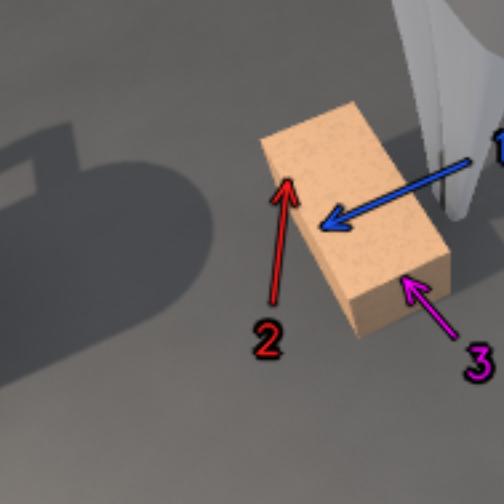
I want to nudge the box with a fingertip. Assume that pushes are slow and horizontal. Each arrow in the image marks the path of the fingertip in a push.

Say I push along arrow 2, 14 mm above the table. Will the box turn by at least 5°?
Yes
